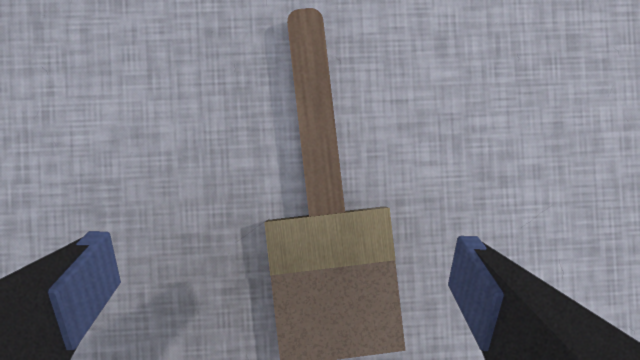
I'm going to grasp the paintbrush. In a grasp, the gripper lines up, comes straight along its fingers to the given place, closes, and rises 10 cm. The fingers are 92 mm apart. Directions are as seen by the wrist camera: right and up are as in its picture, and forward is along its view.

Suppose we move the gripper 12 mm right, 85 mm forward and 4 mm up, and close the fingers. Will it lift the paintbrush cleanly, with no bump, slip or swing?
Yes.

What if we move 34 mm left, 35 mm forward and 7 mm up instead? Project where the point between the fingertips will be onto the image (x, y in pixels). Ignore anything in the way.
(203, 219)

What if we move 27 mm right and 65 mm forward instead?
(359, 229)

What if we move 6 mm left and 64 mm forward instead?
(285, 229)
